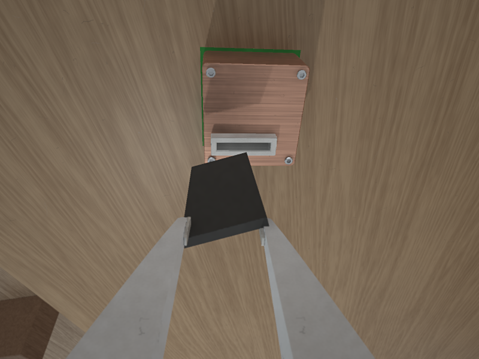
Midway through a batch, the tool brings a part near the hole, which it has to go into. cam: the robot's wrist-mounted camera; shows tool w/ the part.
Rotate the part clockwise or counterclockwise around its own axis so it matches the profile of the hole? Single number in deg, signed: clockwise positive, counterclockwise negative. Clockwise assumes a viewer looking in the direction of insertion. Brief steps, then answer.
Across its leading end, its midline runs from [192, 170] to [247, 155]
Matched to the hole, that would run from [191, 162] to [248, 162]
So it's rolled about 16° counterclockwise
Answer: 16
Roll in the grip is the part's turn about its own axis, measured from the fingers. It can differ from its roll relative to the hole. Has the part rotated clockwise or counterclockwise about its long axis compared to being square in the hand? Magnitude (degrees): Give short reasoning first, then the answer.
Across its leading end, its midline runs from [192, 170] to [247, 155]
Square in the fingers, that would run from [191, 162] to [248, 162]
So it's rolled about 16° counterclockwise
Answer: counterclockwise, 16°
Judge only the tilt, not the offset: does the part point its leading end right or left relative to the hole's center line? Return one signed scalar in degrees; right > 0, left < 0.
-1
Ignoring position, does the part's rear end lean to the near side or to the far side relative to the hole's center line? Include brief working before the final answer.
Leading end at [220, 162]
50 mm back along its center line: [222, 198]
If it were straight, that would be at [222, 211]
The difference has a component of 12.0 px to the near side
At about 1.52 px/mm, that's 12.0 / 1.52 = 7.9 mm
Its rear end leans asin(7.9 / 50) = 9° that way, so its leading end points to the far side
Answer: near side
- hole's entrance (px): [244, 147]
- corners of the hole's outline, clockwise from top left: [216, 143], [271, 143], [270, 150], [216, 150]
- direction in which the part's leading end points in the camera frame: [-0.08, -0.42, 0.91]
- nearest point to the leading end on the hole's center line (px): [246, 160]
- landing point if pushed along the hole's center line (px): [219, 149]
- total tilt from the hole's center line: 9°
